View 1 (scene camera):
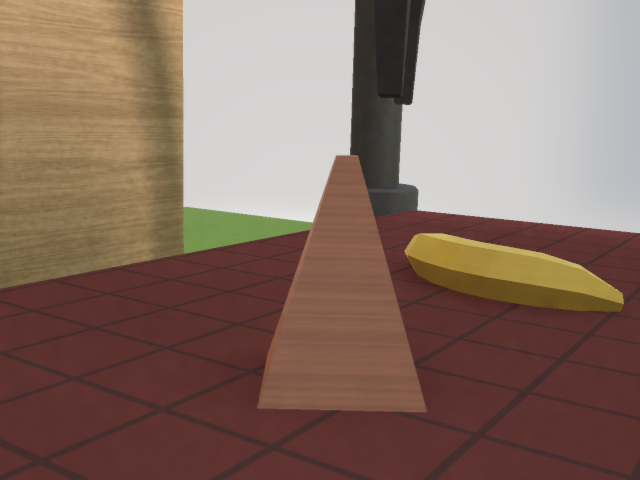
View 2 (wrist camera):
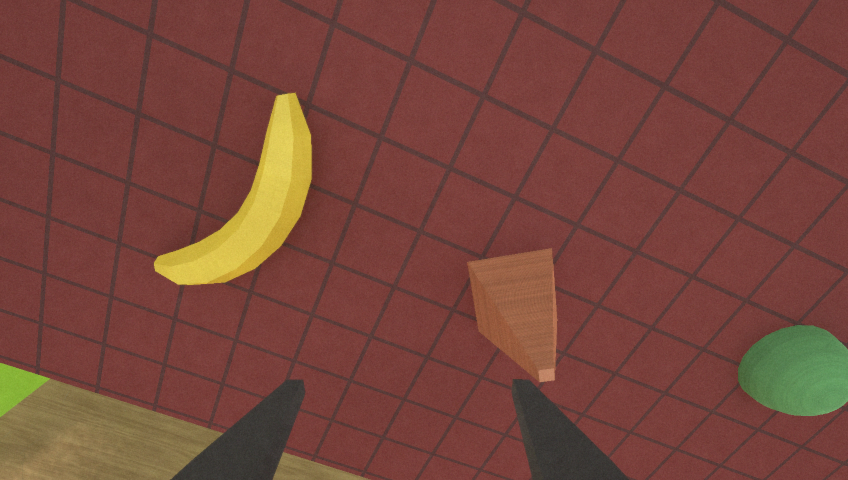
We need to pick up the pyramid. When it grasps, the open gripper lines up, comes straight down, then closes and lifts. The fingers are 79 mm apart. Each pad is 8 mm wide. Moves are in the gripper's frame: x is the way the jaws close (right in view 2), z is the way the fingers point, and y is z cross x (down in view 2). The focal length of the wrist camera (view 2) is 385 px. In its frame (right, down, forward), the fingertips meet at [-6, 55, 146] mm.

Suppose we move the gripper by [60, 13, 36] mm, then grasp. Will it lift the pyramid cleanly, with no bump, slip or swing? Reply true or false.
true

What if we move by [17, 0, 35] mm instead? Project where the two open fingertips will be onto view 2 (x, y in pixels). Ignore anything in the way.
[363, 330] and [534, 329]

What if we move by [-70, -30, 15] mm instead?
[129, 297] and [329, 296]
